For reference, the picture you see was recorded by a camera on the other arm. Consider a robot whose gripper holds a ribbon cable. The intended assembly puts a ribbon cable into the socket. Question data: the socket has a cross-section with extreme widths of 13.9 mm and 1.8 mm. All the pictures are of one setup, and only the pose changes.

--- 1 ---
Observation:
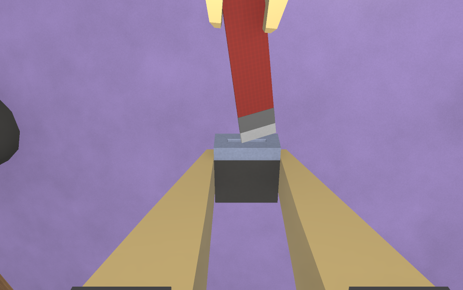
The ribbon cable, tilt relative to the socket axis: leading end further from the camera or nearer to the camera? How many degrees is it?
5.6° further
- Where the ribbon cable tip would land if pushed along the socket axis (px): (258, 145)
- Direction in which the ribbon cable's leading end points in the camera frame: [0.13, 0.83, 0.54]

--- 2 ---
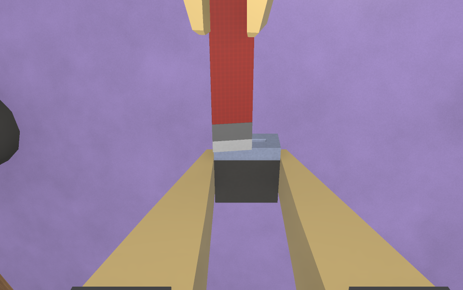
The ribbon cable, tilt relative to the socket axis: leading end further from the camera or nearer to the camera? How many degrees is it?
0.0°
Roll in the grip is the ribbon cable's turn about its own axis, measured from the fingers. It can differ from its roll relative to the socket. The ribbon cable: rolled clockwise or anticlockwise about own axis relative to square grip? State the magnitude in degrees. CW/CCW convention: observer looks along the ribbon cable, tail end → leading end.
20.7° anticlockwise
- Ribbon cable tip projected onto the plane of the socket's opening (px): (232, 157)
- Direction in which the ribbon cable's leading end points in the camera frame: [0.00, 0.89, 0.46]

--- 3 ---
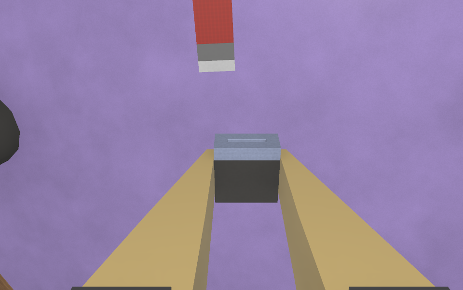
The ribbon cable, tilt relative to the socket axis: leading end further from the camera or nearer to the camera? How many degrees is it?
0.1° nearer
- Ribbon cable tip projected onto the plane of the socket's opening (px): (218, 128)
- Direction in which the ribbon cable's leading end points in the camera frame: [0.05, 0.89, 0.46]

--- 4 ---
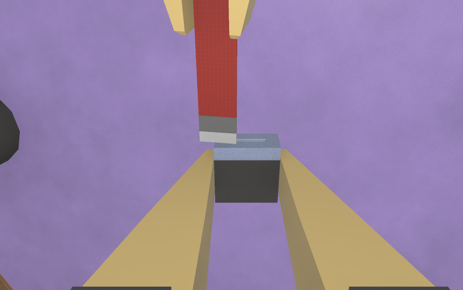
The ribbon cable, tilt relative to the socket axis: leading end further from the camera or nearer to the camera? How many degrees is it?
1.7° further
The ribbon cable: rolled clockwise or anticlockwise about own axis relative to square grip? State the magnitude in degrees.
4.6° anticlockwise
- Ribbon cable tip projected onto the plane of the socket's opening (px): (218, 146)
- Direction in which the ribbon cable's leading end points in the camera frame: [0.00, 0.87, 0.49]

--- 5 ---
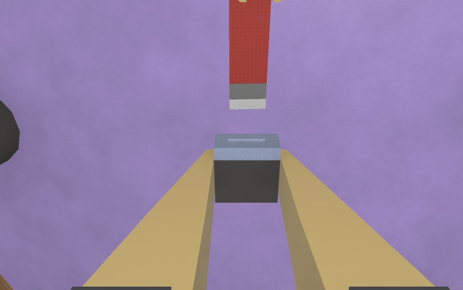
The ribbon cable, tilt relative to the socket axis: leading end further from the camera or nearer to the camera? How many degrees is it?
5.9° further
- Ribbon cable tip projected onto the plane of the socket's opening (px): (246, 134)
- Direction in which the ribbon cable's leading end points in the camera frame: [0.00, 0.83, 0.55]

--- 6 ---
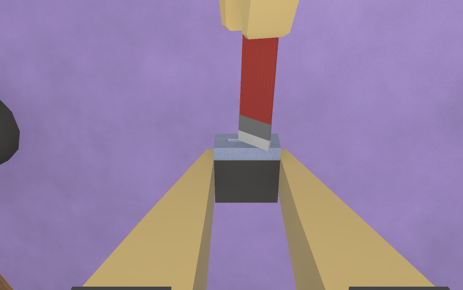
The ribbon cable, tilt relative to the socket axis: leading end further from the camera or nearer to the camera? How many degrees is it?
0.0°
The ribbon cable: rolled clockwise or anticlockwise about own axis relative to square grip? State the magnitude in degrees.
26.7° anticlockwise
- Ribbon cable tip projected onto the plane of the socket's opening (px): (253, 145)
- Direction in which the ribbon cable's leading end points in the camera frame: [-0.03, 0.89, 0.46]

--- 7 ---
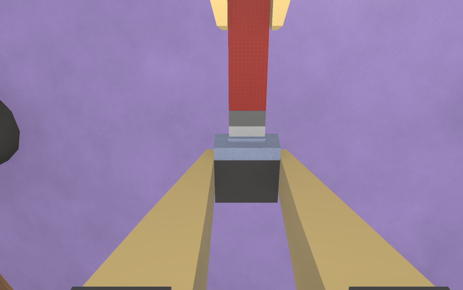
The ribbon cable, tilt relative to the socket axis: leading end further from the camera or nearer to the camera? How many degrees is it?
0.0°
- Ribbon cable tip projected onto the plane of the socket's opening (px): (246, 140)
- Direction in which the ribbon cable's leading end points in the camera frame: [0.00, 0.89, 0.46]

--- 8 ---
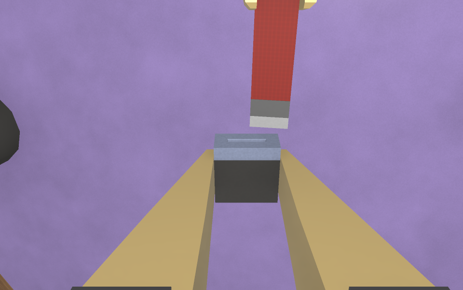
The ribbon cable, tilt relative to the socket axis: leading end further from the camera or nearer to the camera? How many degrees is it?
0.3° nearer
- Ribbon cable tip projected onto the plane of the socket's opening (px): (267, 146)
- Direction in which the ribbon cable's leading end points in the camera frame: [-0.02, 0.89, 0.46]
